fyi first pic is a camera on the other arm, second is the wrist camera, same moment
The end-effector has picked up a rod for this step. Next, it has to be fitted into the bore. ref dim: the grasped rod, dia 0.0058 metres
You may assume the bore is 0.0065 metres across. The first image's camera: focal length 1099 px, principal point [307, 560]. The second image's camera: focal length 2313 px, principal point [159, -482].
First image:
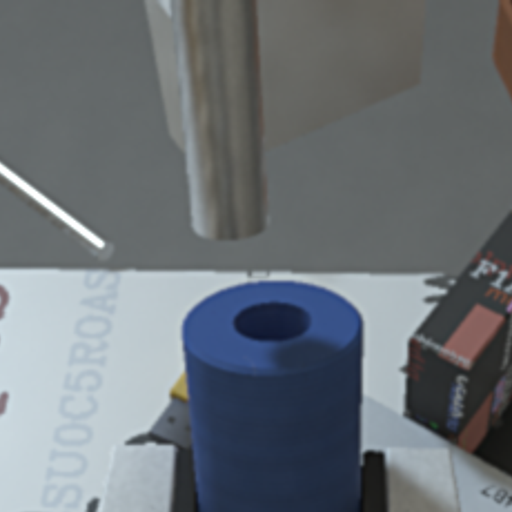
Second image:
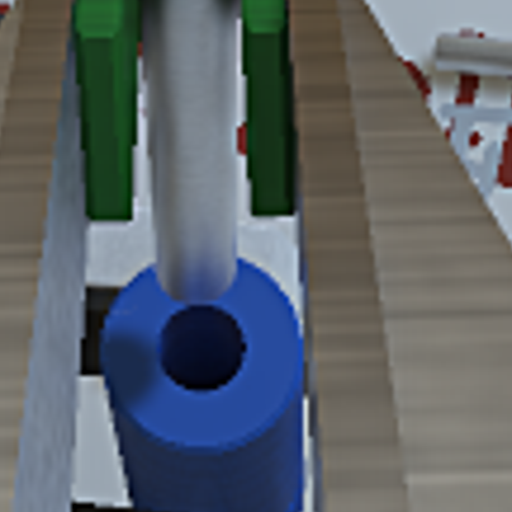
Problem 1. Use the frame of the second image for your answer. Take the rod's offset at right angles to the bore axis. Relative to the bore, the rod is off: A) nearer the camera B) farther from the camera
B
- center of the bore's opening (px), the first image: [272, 321]
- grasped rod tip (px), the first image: [231, 224]
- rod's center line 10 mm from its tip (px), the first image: [220, 87]
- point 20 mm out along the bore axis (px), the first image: [262, 66]
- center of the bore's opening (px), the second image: [201, 347]
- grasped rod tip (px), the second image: [195, 265]
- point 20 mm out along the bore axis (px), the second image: [190, 246]
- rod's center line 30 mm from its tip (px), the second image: [190, 81]
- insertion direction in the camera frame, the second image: [0.05, 0.62, 0.78]
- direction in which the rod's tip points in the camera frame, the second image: [0.02, 0.63, 0.77]
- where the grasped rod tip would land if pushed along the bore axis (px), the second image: [200, 308]
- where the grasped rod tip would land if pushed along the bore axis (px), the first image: [237, 326]
